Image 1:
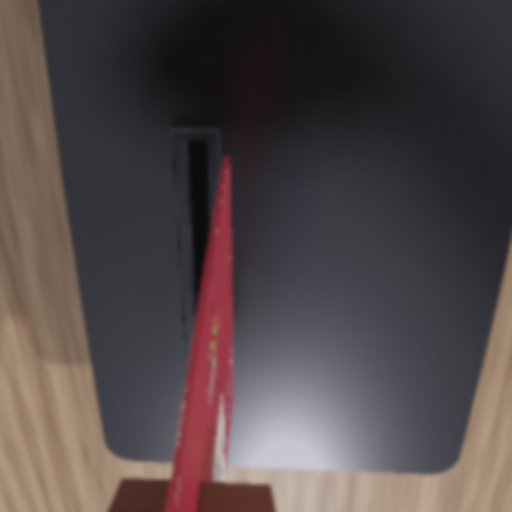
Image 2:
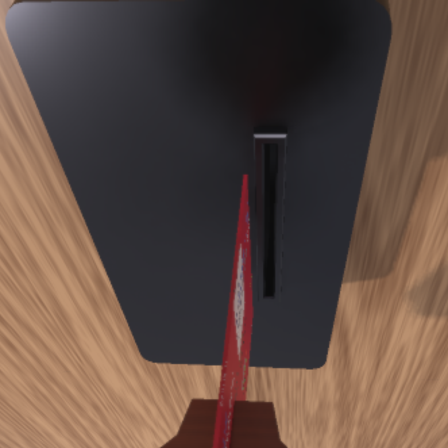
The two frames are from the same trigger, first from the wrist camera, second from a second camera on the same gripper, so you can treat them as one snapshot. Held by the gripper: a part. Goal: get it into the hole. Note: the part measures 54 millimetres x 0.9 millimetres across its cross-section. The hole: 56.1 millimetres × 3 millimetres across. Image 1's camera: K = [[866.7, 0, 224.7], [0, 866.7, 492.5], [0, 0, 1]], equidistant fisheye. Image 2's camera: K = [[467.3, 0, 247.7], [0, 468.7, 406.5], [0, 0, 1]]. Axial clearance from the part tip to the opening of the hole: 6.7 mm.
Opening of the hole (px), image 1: (201, 275)
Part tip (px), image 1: (229, 288)
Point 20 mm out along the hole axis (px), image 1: (190, 342)
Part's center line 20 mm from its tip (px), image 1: (220, 360)
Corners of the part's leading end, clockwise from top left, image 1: (223, 163), (229, 163), (233, 392), (228, 392)
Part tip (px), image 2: (249, 255)
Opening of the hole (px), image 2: (269, 234)
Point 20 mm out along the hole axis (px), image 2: (265, 285)
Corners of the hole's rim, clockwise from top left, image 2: (263, 145), (275, 145), (273, 297), (264, 297)
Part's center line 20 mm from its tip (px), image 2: (244, 307)
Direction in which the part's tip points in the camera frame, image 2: [0.07, -0.88, 0.47]
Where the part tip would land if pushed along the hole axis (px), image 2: (250, 239)
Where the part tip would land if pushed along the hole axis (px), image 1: (231, 267)
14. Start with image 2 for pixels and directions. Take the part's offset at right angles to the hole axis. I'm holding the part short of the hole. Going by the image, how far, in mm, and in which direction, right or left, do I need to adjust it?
5.6 mm, right
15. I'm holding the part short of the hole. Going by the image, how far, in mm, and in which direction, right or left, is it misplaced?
5.6 mm, left
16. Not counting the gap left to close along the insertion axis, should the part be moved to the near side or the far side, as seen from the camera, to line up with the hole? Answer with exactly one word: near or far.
near
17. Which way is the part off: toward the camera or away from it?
Away from the camera, 2.5 mm.
